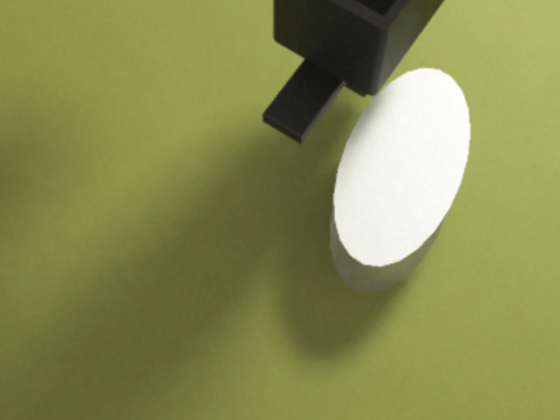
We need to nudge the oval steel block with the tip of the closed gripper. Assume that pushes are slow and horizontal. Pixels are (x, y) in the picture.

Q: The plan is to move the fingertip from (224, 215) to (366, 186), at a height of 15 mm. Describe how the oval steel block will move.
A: It slides along with almost no turn.
